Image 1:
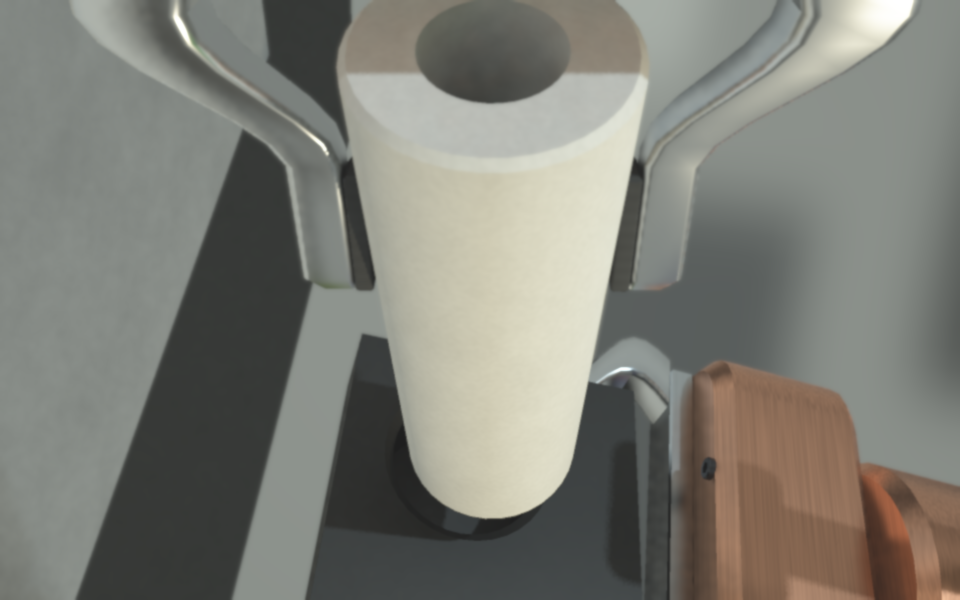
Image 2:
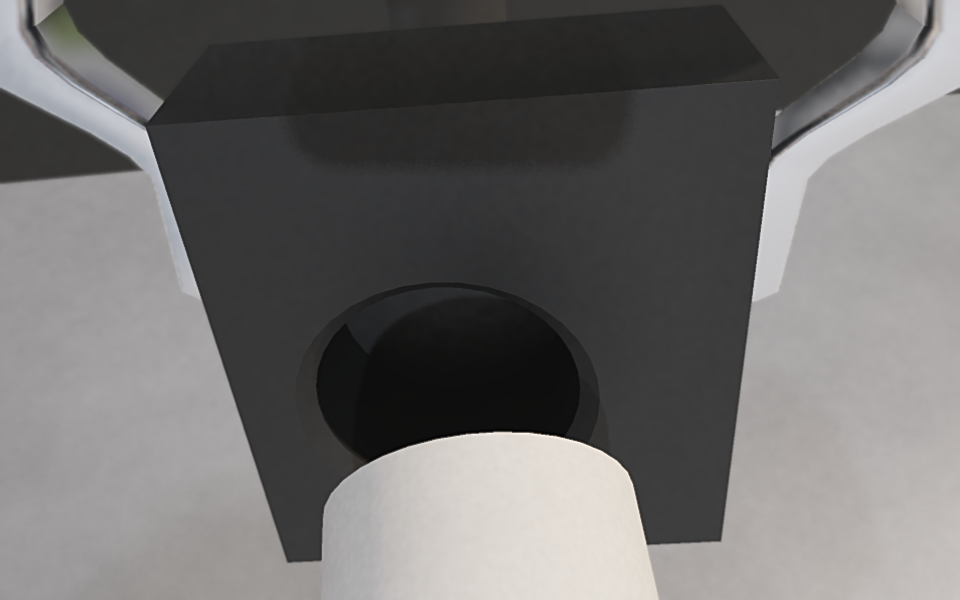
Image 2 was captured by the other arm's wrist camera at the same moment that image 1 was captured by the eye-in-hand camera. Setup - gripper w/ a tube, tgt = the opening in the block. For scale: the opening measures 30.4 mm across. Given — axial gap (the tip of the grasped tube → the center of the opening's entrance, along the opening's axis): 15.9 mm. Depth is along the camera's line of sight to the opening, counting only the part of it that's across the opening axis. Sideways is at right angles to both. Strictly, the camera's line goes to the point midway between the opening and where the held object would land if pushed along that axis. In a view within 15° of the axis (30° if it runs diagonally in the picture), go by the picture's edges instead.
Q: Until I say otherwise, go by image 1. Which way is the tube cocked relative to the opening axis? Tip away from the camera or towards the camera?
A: away
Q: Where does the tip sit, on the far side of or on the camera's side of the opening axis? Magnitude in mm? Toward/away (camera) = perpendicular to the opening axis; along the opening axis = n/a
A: 3 mm to the camera's side
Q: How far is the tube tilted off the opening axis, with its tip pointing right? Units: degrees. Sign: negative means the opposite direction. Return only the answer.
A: +12
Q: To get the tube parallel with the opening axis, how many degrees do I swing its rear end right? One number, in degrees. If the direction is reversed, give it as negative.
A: +12
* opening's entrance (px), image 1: (469, 457)
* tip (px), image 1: (491, 438)
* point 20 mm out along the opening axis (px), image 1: (497, 409)
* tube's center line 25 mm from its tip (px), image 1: (491, 372)
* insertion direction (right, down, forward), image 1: [-0.26, 0.57, 0.78]
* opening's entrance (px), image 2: (447, 407)
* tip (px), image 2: (479, 514)
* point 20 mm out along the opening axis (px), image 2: (440, 551)
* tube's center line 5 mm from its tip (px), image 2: (484, 563)
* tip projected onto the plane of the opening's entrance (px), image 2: (480, 403)
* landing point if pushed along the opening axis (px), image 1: (469, 474)
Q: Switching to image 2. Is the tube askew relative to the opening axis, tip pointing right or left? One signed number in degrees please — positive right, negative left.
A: -6
